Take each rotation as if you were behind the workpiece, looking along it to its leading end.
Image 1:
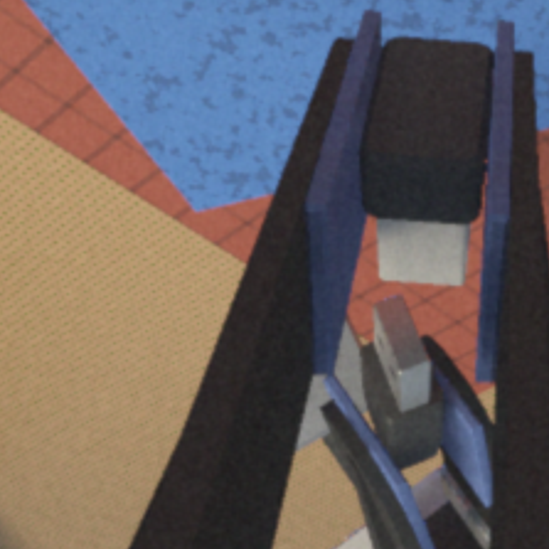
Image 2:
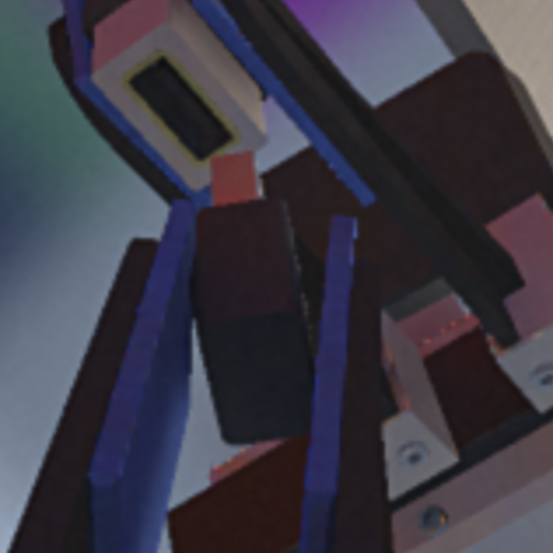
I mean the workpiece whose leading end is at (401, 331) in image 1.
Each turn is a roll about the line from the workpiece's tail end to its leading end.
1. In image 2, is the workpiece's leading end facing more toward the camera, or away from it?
Away
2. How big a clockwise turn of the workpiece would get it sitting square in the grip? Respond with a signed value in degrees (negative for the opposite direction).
13
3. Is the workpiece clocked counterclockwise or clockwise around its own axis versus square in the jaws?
Counterclockwise
